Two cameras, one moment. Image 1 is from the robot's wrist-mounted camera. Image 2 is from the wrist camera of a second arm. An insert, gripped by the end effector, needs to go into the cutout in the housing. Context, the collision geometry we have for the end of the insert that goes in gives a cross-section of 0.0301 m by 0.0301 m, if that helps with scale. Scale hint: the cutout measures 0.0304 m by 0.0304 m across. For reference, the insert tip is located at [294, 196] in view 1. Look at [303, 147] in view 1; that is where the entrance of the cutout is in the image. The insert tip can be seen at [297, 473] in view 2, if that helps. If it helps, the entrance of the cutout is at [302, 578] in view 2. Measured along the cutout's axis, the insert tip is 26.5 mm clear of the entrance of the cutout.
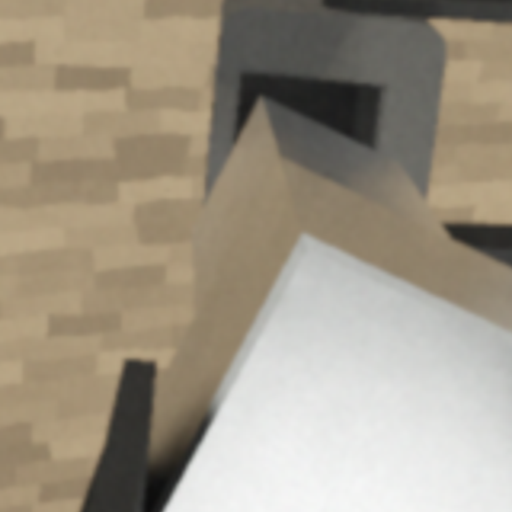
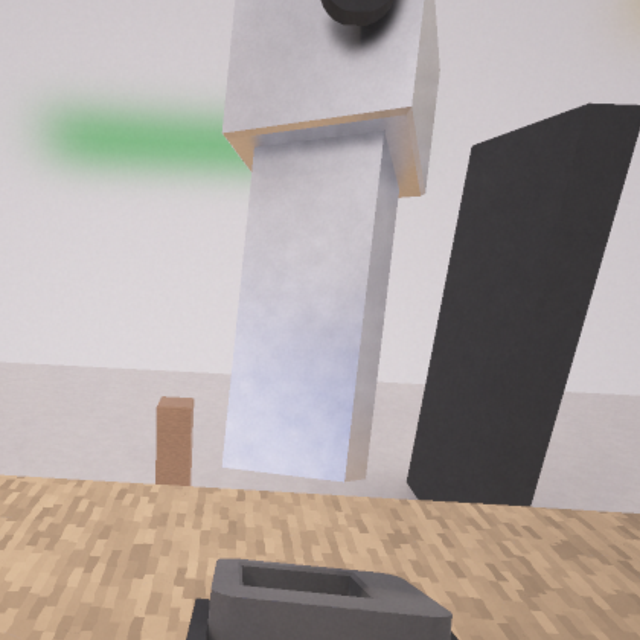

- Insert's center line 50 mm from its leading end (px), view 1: [323, 286]
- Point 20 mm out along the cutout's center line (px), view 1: [309, 172]
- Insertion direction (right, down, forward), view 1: [0.05, -0.21, 0.98]
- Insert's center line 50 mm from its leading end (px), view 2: [318, 278]
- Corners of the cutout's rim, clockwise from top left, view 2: [242, 562], [350, 572], [376, 597], [243, 584]
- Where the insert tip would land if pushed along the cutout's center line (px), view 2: [288, 574]
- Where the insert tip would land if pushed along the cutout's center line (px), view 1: [288, 160]

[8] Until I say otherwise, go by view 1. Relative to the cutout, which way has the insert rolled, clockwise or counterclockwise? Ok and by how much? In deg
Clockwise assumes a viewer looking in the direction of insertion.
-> Clockwise, 21.1°

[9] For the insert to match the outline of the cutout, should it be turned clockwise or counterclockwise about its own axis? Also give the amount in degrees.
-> Counterclockwise, 21.1°

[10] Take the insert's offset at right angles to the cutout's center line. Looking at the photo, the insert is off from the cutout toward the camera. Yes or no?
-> No

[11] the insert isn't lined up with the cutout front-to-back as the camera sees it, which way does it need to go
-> forward, toward the camera

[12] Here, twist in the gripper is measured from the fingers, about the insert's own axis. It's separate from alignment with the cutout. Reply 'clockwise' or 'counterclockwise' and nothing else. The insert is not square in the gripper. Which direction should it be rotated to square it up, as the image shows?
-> counterclockwise

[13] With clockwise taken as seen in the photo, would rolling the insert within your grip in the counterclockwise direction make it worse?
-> No

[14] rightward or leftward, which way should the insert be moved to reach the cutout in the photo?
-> rightward

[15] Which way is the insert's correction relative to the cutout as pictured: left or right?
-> Right

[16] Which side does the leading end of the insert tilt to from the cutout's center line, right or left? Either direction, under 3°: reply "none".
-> none

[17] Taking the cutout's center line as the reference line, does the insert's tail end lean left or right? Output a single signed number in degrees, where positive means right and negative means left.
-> 2.2
